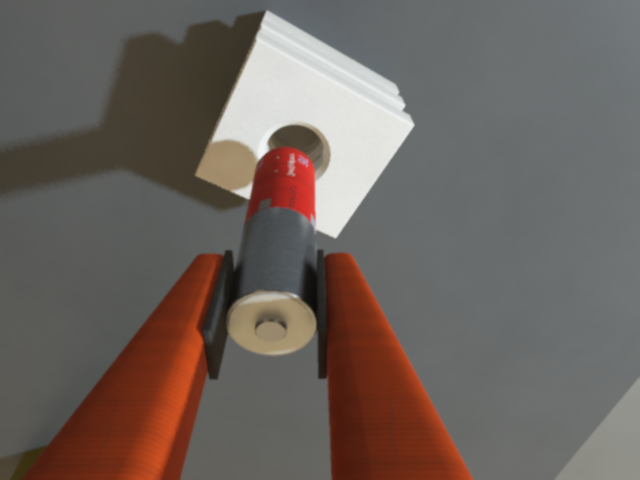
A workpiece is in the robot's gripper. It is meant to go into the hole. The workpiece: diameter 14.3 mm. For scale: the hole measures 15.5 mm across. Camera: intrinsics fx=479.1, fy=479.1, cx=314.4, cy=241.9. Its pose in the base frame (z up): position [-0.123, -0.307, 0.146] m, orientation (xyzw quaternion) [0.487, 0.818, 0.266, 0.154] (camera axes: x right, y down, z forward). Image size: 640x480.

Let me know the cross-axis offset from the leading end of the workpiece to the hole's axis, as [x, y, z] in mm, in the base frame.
[-0.6, 1.9, 0.0]

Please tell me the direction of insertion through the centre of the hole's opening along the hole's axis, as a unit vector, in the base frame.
[0.00, 0.00, -1.00]

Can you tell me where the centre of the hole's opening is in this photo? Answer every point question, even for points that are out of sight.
[294, 155]

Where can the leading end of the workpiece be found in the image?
[285, 174]

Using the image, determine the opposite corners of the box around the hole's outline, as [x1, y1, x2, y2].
[264, 127, 324, 181]

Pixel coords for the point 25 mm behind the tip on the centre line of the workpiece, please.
[279, 233]

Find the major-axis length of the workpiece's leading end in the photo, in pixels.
60

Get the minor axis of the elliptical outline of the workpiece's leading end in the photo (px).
53

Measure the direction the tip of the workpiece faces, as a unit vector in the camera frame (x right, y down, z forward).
[-0.01, -0.58, 0.81]

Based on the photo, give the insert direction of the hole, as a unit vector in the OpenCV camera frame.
[-0.01, -0.58, 0.81]

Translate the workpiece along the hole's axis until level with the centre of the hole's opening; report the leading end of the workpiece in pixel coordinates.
[287, 154]

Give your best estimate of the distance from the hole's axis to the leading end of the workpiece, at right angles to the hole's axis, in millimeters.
2.0
